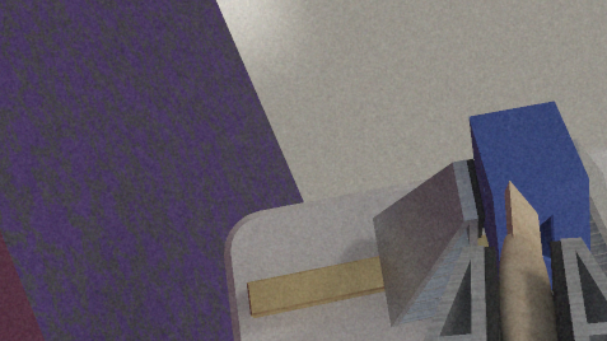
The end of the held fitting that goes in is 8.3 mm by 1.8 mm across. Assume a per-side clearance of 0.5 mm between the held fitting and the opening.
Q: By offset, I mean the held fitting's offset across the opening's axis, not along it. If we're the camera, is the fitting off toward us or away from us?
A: toward us
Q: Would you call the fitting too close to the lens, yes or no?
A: Yes
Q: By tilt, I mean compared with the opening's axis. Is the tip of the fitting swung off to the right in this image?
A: Yes.
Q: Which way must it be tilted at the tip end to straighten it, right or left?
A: left
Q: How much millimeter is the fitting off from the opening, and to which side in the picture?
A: 2 mm to the left
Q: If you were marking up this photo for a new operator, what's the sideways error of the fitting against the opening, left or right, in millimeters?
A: Left, 2 mm
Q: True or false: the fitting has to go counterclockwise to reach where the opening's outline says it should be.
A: False.
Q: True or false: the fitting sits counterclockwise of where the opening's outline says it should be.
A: True.
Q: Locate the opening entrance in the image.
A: x=544, y=241
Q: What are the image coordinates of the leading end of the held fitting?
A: x=518, y=199
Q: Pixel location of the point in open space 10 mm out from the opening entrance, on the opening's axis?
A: x=559, y=281
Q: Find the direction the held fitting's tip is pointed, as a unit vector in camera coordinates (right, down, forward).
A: [-0.06, -0.60, 0.80]
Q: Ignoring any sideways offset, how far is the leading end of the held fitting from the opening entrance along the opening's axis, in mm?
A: 11 mm
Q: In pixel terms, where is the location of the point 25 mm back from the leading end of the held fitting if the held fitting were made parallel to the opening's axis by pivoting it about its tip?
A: x=560, y=323
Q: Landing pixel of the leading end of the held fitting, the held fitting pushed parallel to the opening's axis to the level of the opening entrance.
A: x=503, y=154
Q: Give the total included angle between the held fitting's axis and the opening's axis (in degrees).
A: 9 degrees
